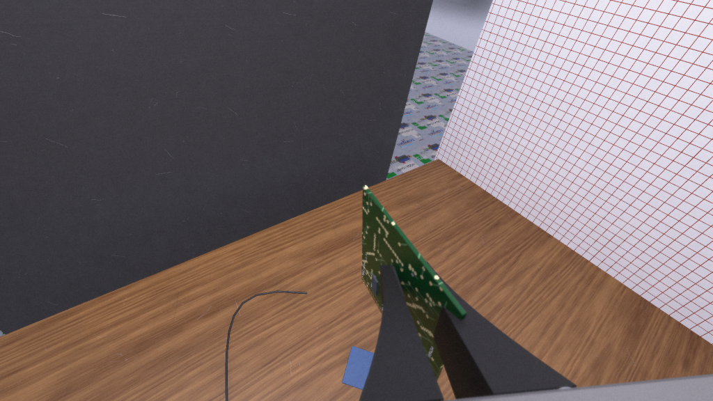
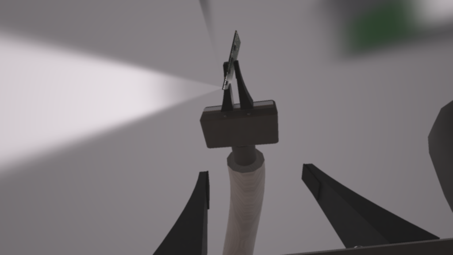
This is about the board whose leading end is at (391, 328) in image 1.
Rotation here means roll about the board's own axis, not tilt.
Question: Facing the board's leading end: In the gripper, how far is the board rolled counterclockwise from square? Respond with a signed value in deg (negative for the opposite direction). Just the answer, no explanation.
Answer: -20
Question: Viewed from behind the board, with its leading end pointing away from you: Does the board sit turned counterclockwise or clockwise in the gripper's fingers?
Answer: Counterclockwise
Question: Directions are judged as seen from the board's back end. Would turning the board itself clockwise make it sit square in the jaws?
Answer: Yes
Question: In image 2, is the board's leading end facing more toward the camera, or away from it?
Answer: Toward
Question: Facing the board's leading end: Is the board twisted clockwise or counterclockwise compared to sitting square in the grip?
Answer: Clockwise
